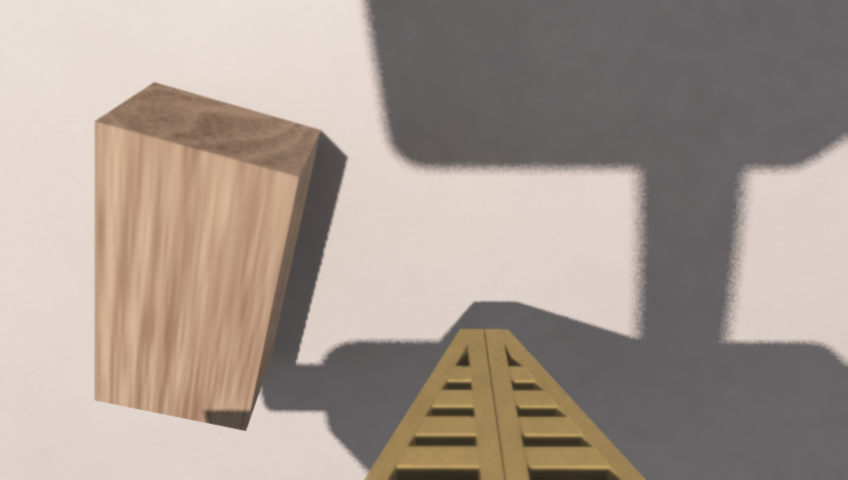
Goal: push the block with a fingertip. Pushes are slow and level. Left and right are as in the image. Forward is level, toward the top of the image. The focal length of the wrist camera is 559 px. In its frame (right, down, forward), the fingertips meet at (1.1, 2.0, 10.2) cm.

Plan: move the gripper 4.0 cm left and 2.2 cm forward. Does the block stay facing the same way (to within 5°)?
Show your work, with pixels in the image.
The push goes from (482, 350) to (242, 248).
In the image, it goes mostly left.
The center of mass is at (203, 270). Projected to the push's height, it's at (195, 284).
The push's line passes above the center of mass.
Pushing left, above the center of mass, turns it counterclockwise.
Answer: No.

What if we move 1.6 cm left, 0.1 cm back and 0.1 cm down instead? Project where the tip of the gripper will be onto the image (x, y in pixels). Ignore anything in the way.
(393, 350)

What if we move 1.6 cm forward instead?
(487, 278)
